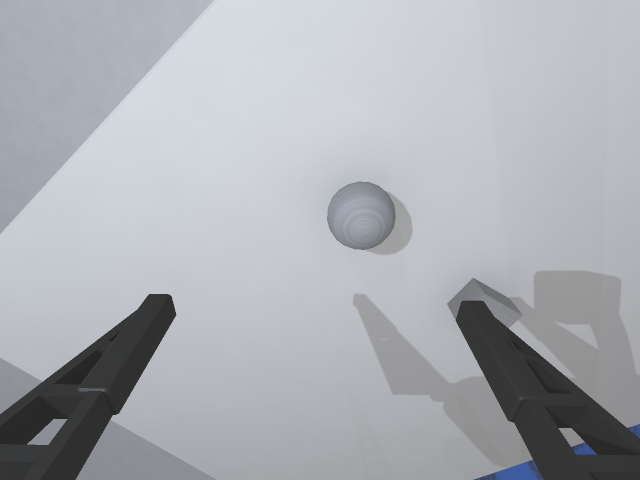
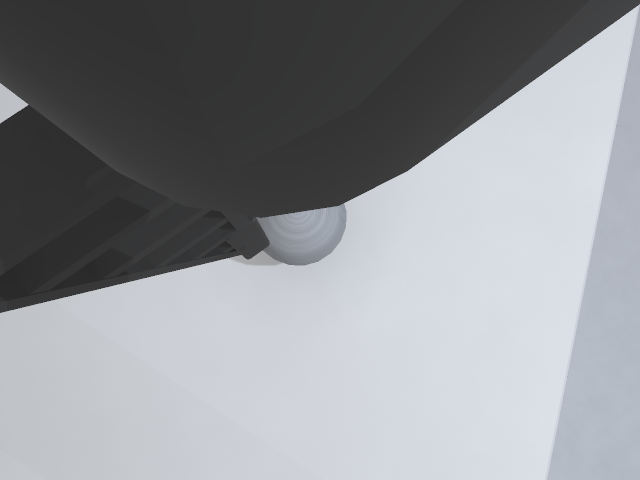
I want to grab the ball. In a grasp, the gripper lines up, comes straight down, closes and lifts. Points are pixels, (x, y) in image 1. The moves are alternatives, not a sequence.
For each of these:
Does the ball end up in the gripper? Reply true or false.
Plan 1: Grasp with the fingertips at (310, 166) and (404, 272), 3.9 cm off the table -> false
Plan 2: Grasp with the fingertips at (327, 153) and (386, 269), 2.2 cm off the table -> true
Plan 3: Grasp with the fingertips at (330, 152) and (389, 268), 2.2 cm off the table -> true
